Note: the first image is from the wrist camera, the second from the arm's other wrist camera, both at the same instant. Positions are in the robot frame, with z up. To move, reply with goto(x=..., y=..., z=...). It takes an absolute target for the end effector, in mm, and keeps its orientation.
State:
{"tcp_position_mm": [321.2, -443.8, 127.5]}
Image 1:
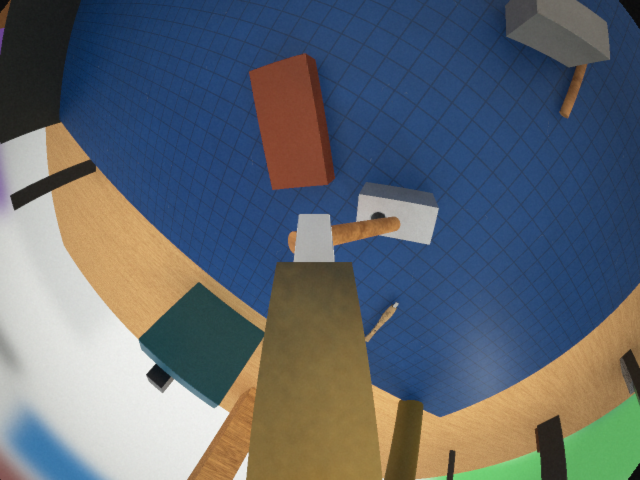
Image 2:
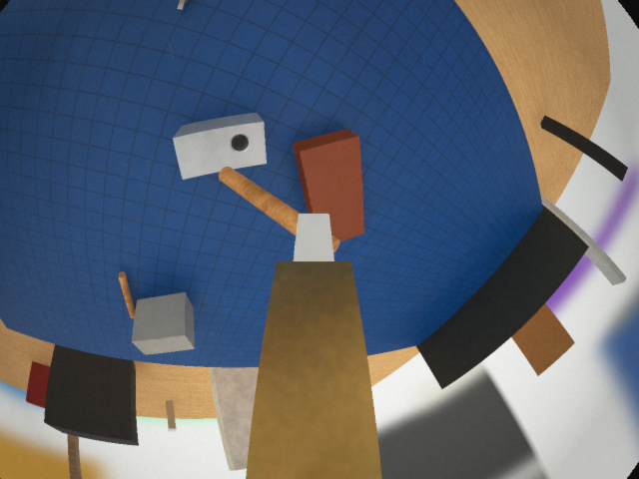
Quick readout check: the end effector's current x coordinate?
321.2
